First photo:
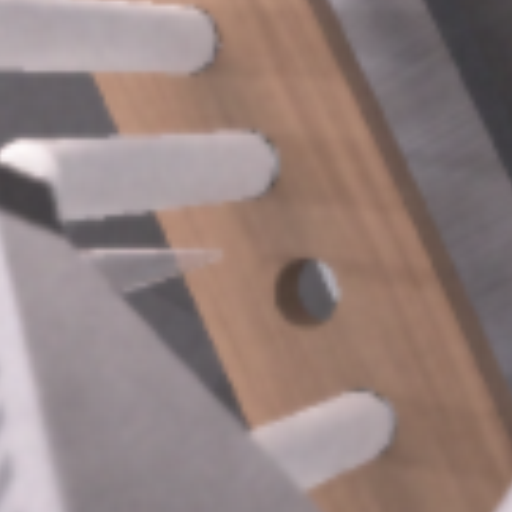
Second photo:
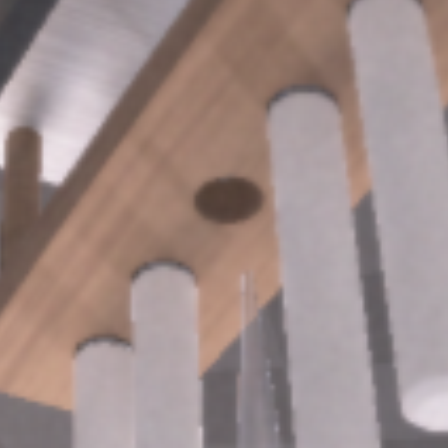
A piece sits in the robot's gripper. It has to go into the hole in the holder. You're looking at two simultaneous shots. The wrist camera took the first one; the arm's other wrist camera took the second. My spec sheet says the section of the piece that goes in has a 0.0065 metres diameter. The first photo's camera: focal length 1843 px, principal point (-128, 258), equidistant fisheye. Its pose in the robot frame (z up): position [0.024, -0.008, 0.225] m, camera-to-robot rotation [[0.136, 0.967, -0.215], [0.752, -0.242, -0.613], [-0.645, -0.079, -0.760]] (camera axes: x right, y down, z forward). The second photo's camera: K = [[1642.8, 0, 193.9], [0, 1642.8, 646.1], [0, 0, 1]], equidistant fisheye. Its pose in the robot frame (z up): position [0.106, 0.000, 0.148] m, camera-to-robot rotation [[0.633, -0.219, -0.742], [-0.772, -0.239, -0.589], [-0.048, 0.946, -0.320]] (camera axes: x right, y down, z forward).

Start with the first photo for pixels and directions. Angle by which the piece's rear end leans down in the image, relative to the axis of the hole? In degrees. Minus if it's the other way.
0
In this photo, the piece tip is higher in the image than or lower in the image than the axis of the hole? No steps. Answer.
Higher
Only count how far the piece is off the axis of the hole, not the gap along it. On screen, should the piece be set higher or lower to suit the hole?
lower
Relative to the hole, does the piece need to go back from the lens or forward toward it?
Forward toward the lens, 8.4 mm.
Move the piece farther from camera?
No
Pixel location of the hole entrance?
(305, 293)
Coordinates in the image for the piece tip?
(217, 254)
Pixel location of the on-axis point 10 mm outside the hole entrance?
(268, 302)
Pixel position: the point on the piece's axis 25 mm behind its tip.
(106, 274)
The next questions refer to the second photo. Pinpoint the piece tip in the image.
(247, 274)
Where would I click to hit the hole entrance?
(229, 200)
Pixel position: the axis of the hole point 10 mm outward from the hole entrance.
(233, 270)
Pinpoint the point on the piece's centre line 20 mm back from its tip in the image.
(257, 420)
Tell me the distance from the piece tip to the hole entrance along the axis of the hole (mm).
1.9 mm
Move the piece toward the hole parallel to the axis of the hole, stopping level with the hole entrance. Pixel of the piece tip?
(246, 261)
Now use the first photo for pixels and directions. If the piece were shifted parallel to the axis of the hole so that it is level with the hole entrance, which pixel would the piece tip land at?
(225, 252)
